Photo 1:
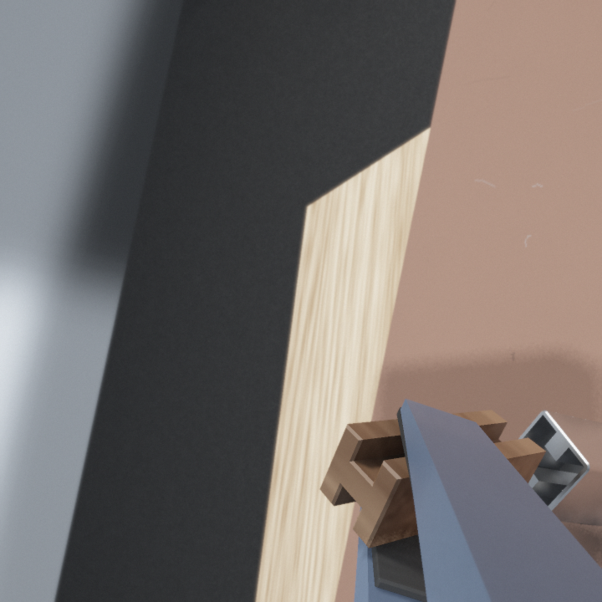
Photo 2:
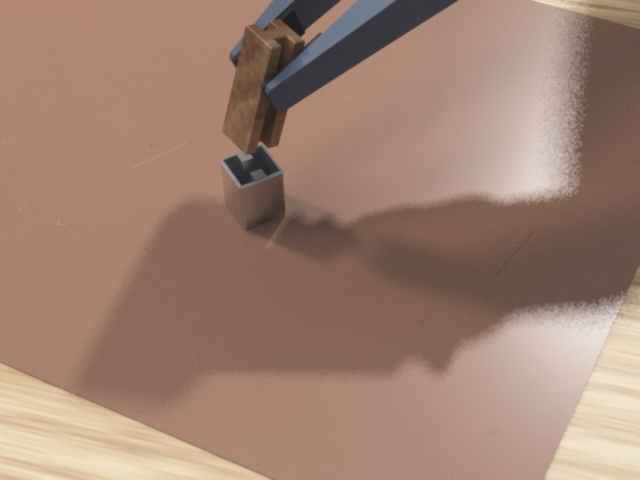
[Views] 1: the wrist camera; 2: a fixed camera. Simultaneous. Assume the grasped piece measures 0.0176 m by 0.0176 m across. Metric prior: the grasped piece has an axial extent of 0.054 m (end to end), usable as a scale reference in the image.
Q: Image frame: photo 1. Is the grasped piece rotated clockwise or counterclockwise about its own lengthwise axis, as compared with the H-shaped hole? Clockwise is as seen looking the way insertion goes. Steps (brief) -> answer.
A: Across its tip, its midline runs from [480, 437] to [529, 478]
Matched to the H-shaped hole, that would run from [483, 433] to [526, 482]
So it's rolled about 10° counterclockwise
So: Counterclockwise
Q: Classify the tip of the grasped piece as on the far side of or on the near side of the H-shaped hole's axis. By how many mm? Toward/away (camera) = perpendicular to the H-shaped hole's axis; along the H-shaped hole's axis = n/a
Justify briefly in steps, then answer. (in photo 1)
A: Photo 1: tip at [504, 457], H-shaped hole at [541, 463]
Photo 2: tip at [249, 139], H-shaped hole at [251, 165]
Let g be the gap along the axis, d the offset away from photo 1's camera, and s the offset downward in photo 1
s ≈ 0.0 mm
In photo 1 it looks 9.1 mm out along the axis: 0.65 g + 0.76 d = 9.1
In photo 2 it looks 11.1 mm out along the axis: 0.73 g - 0.61 d - 0.3 s = 11.1
Solving: g = 14.7 mm, d = -0.6 mm
So: Near side, 0.6 mm
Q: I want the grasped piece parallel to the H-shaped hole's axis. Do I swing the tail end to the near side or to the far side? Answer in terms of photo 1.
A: Far side
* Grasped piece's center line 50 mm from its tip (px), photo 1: [370, 482]
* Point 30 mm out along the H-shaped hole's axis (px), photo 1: [458, 449]
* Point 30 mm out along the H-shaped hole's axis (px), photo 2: [247, 113]
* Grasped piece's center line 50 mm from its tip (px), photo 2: [273, 41]
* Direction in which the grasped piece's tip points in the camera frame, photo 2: [-0.23, 0.75, 0.63]
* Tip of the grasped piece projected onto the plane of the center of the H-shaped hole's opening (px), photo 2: [252, 164]
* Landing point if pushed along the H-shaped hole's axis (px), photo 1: [543, 463]
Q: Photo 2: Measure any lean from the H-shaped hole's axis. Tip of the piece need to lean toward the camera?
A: No
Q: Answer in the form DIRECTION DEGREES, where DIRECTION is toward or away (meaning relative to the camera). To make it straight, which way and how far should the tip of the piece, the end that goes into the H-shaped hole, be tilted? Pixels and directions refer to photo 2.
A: away 5
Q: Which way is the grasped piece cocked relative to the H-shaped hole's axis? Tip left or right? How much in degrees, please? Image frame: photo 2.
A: Left, 15°
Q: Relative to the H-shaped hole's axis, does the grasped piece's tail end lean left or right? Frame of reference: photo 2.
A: Right
